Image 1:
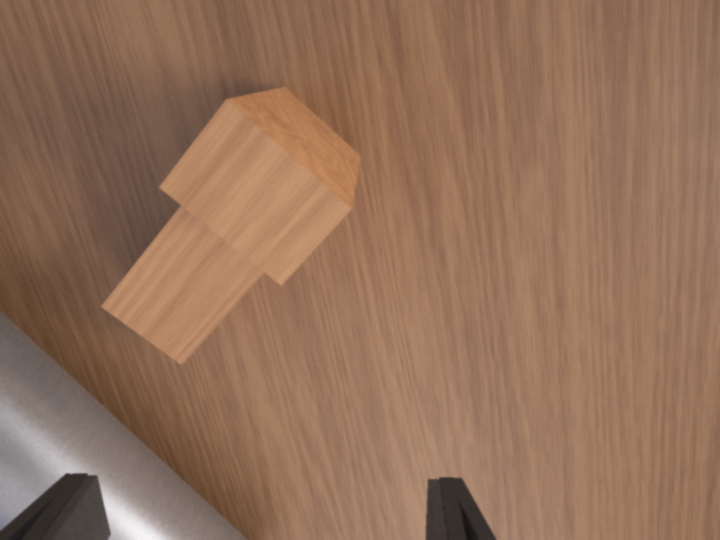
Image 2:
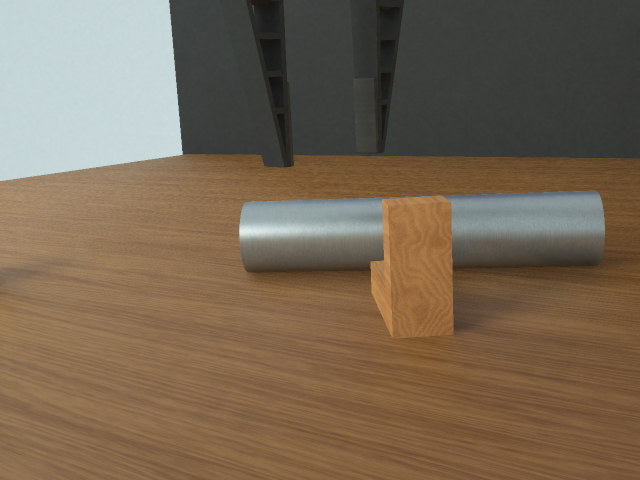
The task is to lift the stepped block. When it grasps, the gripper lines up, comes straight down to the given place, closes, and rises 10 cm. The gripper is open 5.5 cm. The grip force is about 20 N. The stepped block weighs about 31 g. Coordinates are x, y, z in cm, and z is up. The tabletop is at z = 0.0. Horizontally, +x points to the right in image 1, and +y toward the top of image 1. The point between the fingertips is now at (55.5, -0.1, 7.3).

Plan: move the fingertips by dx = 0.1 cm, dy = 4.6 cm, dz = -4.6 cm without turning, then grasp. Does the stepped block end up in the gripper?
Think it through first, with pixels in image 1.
Open fingertips: (171, 182) and (419, 181)
Their height above the table: 2.7 cm
Way in: clear.
The fingers overlap it by 3.0 cm from their tips.
Width at the pads: 3.1 cm
Once gripped, the pads press on it head-on.
Weight: about 31 g
Center of mass: (245, 213), 1.6 cm horizontally from the middle of where it's gripped
The pads can hold that.
Answer: Yes

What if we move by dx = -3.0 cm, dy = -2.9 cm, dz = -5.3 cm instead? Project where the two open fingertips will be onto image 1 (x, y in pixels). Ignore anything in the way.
(105, 439) and (298, 441)

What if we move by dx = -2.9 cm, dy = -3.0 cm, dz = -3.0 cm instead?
(70, 503) and (292, 505)

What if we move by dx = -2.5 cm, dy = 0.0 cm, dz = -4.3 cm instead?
(88, 370) and (309, 371)

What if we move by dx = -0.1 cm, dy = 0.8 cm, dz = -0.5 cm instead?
(105, 444) and (419, 447)
